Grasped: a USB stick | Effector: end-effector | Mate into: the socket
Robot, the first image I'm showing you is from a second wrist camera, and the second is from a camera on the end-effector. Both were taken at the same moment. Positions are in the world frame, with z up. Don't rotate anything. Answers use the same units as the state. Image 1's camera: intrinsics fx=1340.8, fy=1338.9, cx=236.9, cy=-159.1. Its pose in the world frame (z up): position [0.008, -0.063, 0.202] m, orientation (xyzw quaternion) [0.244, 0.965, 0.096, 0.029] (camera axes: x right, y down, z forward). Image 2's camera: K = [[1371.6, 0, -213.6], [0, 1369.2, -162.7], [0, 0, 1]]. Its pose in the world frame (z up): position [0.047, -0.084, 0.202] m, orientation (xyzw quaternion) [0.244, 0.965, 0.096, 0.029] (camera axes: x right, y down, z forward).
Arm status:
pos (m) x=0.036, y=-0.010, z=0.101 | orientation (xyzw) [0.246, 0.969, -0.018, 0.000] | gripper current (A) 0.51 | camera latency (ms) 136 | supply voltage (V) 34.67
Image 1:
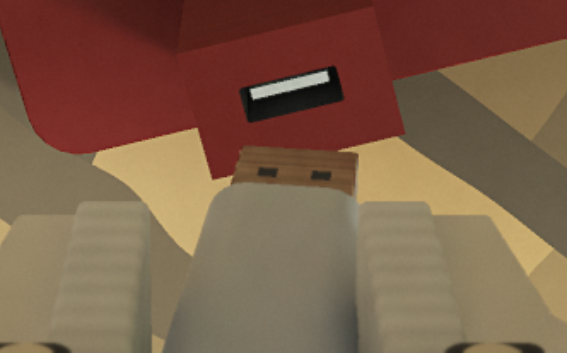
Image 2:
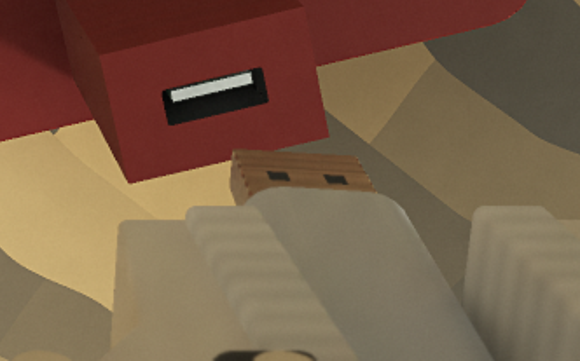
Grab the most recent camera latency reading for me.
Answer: 136 ms
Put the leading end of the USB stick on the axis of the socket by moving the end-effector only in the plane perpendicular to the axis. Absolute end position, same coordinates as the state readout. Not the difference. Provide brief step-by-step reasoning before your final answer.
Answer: Now at x=0.036, y=-0.010, z=0.101
Move by x=0.001, y=0.002, z=0.000
x: 0.036 + 0.001 = 0.037
y: -0.010 + 0.002 = -0.008
z: 0.101 + 0.000 = 0.101
Final answer: x=0.037, y=-0.008, z=0.101
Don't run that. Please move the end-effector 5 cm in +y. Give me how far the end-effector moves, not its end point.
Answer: x=0.000, y=0.050, z=0.000
